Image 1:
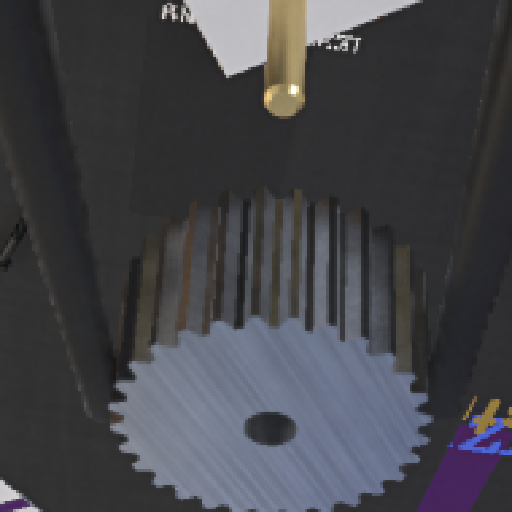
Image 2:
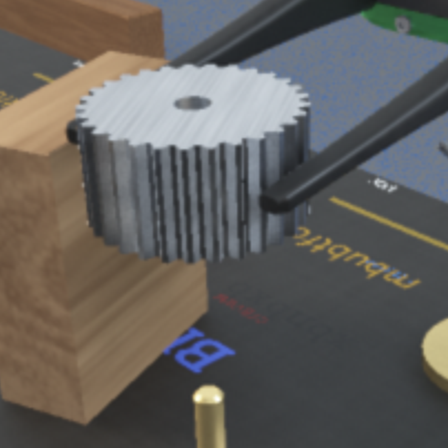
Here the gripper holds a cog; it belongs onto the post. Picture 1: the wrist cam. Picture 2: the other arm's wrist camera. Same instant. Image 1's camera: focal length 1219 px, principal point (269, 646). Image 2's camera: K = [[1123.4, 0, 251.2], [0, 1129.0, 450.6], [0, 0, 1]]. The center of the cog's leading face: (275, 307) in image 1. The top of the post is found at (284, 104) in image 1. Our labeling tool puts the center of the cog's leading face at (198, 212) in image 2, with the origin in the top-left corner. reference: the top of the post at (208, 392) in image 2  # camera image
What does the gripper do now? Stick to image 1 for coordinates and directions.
It's lined up and straight, so push it straight on.

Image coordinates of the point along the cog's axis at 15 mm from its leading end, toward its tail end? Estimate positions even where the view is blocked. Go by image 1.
(272, 386)

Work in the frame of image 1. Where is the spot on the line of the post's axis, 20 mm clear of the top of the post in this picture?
(280, 190)

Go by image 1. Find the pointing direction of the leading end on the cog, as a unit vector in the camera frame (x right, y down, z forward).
[0.03, -0.89, 0.46]

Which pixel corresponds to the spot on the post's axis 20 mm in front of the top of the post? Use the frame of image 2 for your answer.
(204, 316)

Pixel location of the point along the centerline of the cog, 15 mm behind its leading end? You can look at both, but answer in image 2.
(194, 141)

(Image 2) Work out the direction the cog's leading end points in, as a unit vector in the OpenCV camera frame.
[0.02, 0.80, 0.60]

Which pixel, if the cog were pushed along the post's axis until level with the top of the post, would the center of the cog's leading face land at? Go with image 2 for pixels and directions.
(208, 392)

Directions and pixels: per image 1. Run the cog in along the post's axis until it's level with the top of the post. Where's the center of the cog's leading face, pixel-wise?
(283, 104)
